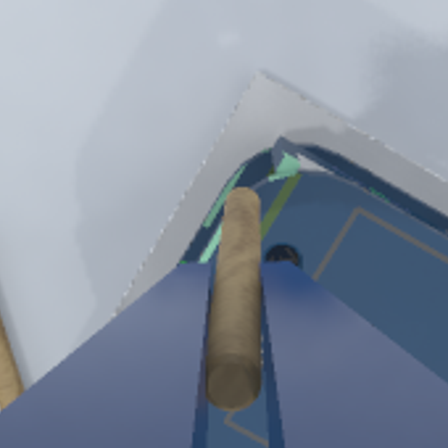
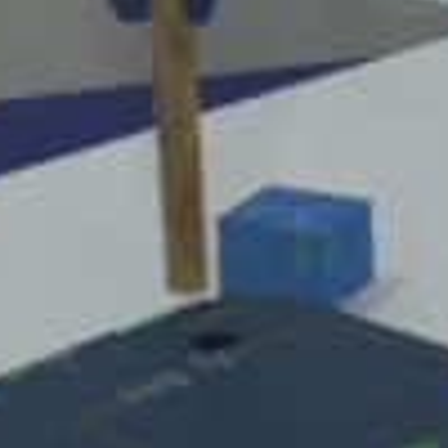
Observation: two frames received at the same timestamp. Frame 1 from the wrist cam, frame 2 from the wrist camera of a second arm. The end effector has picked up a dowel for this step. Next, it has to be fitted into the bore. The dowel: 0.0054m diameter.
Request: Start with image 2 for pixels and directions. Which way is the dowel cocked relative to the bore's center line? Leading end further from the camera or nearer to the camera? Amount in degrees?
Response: 2° nearer

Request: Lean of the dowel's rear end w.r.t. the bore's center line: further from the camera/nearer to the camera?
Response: Further

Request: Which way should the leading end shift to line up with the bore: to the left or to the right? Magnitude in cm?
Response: 0.30 cm right

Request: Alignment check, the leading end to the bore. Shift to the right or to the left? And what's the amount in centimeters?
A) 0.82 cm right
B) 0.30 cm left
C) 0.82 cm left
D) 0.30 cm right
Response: D

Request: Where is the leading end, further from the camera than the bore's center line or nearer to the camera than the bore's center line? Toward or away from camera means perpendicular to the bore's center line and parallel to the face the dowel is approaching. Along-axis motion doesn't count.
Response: Further

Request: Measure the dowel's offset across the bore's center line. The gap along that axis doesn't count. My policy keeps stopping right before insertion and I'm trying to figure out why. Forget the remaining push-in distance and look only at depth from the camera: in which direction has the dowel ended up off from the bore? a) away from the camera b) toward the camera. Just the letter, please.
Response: a

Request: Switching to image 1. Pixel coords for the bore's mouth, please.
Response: [282, 263]

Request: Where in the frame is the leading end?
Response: [242, 202]

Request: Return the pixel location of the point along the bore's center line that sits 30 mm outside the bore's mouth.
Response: [293, 344]

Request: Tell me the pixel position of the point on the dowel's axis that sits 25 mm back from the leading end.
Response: [239, 250]

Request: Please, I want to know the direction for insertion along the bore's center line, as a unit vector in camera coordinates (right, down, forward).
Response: [-0.01, -0.14, 0.99]

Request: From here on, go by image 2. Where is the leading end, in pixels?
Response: [187, 288]

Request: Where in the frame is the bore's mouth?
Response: [214, 338]

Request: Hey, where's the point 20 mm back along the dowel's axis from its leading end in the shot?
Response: [178, 136]

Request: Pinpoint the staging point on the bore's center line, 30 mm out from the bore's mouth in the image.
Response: [203, 103]

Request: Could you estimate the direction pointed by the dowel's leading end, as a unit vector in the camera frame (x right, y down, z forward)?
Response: [0.05, 0.95, 0.31]

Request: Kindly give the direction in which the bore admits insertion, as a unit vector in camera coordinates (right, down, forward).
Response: [0.04, 0.94, 0.35]

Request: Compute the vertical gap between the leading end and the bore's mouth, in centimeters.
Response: 0.20

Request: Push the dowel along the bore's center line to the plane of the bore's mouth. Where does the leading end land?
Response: [188, 303]

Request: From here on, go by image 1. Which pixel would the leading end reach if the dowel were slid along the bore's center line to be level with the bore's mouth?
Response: [242, 199]

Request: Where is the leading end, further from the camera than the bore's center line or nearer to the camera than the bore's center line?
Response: Nearer

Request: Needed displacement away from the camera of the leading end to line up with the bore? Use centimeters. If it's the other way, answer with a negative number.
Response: +1.09

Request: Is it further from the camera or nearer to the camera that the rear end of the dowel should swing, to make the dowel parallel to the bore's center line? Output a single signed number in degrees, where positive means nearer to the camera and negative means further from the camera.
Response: -2

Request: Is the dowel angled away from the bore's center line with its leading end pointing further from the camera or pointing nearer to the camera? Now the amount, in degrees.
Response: 2° further
